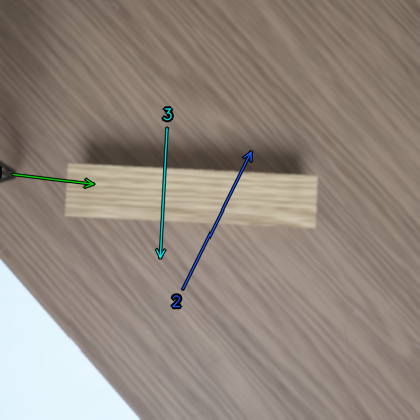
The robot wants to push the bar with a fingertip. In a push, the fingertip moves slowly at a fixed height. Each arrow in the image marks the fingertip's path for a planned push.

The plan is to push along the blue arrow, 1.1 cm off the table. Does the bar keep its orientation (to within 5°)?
No.
